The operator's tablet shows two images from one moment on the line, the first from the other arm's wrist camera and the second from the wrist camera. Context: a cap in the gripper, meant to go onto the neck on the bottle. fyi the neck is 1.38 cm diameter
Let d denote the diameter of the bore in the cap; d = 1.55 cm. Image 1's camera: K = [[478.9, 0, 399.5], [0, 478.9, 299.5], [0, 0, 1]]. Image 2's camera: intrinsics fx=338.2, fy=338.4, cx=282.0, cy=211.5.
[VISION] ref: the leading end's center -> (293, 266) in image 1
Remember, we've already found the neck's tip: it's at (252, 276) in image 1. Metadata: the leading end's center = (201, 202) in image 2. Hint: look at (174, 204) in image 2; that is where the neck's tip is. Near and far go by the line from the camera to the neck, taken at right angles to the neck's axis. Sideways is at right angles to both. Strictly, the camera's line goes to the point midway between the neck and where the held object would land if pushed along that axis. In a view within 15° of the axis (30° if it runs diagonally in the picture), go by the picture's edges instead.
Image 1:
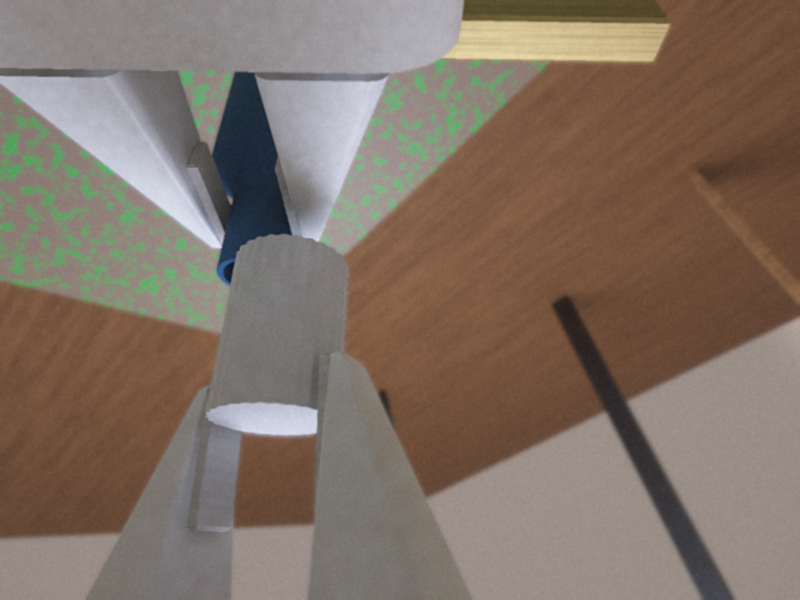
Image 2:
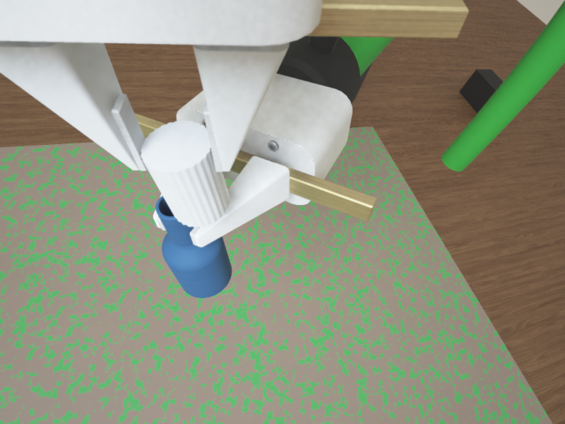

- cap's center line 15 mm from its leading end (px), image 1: (284, 339)
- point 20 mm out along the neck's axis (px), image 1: (235, 371)
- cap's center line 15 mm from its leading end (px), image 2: (190, 176)
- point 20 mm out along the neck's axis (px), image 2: (156, 165)
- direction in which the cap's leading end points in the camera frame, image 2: [0.04, 0.55, 0.83]
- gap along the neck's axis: 0.6 mm
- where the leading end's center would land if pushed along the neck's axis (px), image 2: (201, 203)
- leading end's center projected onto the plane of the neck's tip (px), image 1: (293, 263)
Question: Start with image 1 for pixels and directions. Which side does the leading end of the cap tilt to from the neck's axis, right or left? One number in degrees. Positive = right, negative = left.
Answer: 0
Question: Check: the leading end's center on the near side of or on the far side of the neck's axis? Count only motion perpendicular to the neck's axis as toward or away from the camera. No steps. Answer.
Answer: near side
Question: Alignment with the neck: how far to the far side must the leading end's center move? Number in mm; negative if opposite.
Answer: 6.9
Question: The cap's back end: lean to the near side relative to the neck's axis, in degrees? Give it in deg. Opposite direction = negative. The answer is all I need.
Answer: -3
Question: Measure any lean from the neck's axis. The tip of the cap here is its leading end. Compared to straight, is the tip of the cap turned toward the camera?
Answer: Yes
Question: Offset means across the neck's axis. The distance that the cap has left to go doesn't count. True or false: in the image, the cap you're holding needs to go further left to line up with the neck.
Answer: True
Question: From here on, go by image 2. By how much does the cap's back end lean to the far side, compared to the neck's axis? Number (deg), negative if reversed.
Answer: -1
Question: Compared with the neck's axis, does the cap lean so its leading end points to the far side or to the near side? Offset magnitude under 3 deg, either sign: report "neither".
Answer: neither
